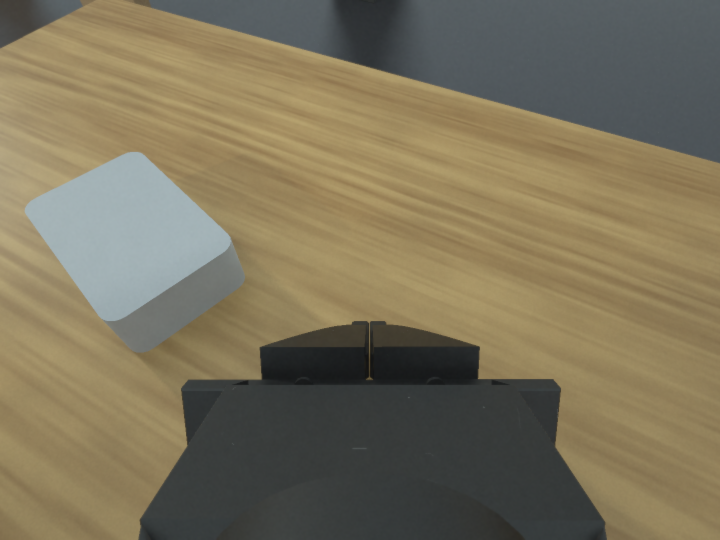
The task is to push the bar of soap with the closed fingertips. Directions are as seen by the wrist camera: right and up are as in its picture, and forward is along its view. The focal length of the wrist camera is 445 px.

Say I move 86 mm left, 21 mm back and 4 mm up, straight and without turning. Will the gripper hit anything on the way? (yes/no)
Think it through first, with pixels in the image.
Path of the gripper's tip: (369, 332) to (126, 329)
Height above the table: 8 mm to 29 mm
Nothing is in the way.
Answer: no
